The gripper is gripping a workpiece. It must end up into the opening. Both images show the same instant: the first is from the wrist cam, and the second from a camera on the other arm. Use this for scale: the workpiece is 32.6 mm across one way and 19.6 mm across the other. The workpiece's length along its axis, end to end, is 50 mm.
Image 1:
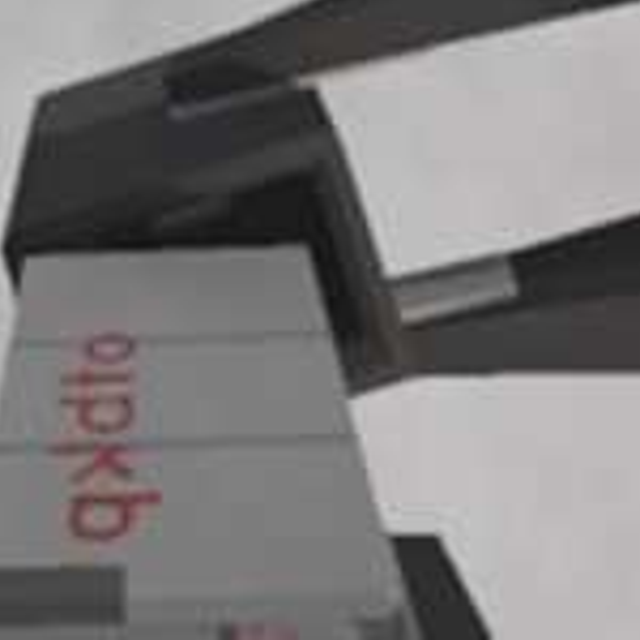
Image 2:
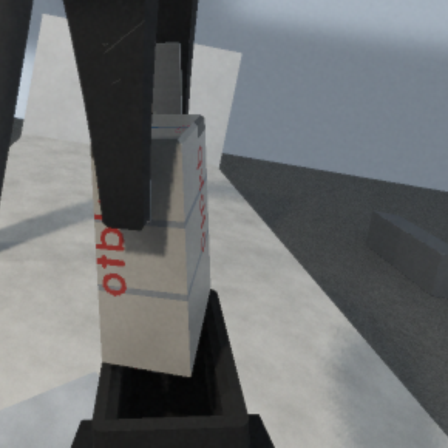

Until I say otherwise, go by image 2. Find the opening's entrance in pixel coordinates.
(167, 344)

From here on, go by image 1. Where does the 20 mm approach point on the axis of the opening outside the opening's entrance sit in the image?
(218, 419)

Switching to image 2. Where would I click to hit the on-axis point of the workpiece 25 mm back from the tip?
(159, 225)

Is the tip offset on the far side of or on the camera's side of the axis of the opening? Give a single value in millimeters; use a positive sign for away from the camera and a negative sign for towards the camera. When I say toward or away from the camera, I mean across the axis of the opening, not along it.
4.7

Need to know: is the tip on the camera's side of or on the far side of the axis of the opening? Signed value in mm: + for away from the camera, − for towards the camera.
4.7

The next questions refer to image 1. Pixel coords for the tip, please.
(170, 334)

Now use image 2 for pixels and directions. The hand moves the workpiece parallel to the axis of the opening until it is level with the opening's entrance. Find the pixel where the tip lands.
(163, 330)

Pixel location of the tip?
(163, 323)

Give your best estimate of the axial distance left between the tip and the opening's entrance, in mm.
2.0

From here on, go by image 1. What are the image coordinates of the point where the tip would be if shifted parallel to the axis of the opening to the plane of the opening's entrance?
(169, 324)

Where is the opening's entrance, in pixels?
(205, 306)

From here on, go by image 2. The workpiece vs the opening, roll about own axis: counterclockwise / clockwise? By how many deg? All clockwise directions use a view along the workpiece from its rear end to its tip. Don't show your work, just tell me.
15 deg clockwise

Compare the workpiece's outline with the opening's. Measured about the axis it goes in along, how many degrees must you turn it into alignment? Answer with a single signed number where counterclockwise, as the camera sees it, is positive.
+15 degrees

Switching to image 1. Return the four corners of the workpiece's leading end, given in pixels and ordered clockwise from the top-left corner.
(35, 261), (297, 251), (307, 409), (43, 417)

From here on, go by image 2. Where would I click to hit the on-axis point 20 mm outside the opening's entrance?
(164, 263)

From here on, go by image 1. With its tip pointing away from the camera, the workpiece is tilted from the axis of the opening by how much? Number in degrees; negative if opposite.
0

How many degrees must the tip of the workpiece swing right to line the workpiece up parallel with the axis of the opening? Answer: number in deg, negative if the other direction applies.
-1

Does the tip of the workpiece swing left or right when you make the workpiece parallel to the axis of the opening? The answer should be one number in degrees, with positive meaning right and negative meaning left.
-1
